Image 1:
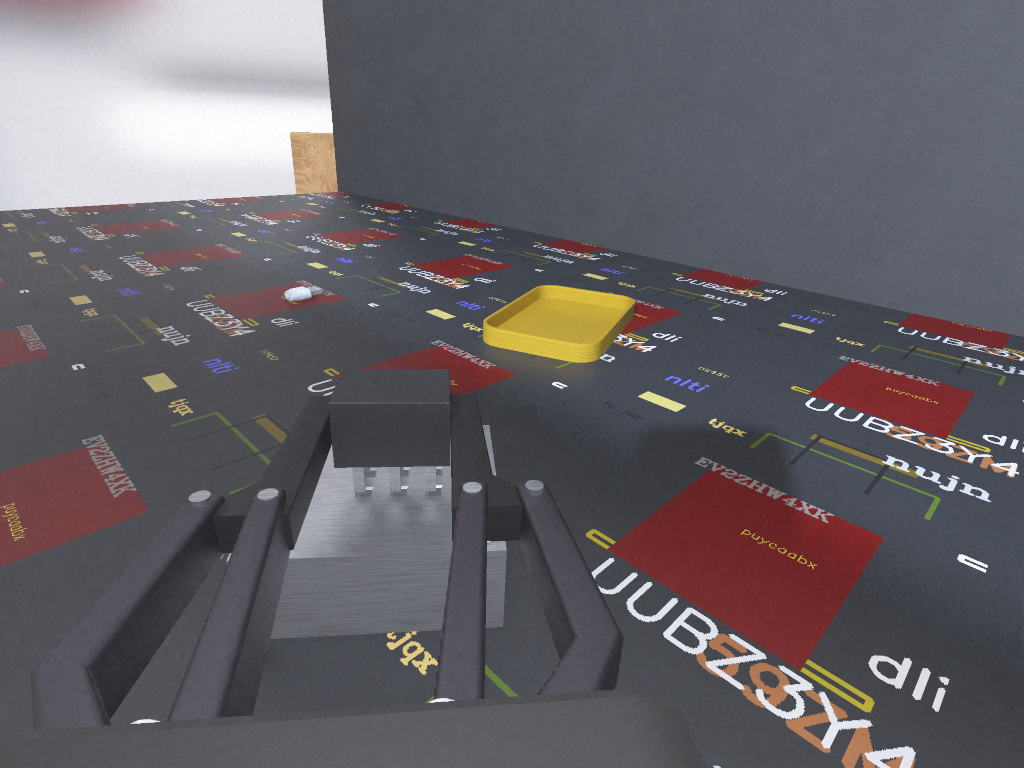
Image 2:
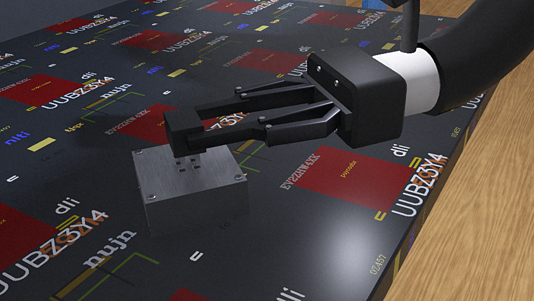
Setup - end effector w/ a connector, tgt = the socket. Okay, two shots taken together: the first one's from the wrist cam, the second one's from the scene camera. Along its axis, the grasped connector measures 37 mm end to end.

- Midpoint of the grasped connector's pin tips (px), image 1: [397, 478]
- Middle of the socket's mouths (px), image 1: [400, 481]
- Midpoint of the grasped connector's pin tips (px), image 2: [187, 158]
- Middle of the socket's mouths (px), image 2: [186, 161]
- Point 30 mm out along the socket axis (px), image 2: [181, 128]
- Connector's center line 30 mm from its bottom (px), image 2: [183, 126]
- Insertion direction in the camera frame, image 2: [0.04, 0.86, 0.51]
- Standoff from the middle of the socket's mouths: 2.4 mm
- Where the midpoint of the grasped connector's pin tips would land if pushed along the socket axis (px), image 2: [188, 161]
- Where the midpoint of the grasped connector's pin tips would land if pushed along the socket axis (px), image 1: [397, 483]
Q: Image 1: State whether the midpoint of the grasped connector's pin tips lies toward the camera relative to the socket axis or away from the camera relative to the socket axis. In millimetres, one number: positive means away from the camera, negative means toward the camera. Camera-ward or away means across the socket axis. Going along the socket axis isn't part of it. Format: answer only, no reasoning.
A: -1.4
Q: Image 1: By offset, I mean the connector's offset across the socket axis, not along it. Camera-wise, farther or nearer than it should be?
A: Nearer
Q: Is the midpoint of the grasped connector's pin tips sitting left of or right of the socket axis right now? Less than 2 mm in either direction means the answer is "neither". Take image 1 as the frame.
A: neither
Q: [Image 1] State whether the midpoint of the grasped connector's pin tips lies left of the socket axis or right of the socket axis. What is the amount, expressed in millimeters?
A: Left, 1.2 mm
